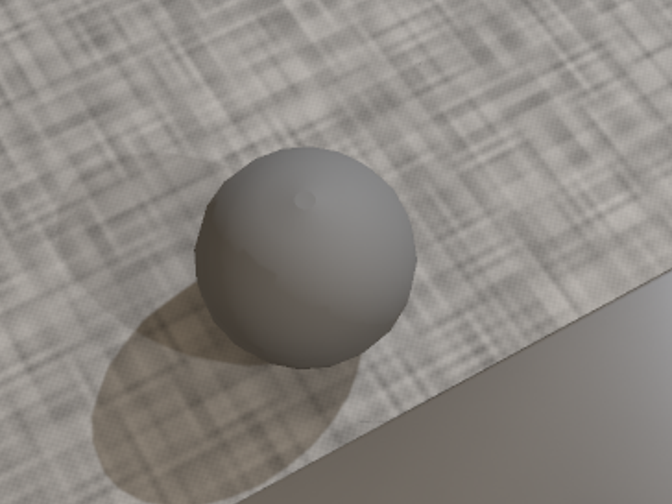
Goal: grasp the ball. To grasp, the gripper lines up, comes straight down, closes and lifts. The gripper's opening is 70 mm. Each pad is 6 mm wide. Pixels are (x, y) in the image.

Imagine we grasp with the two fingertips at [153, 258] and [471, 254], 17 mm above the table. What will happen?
It's held firmly, and lifts cleanly.
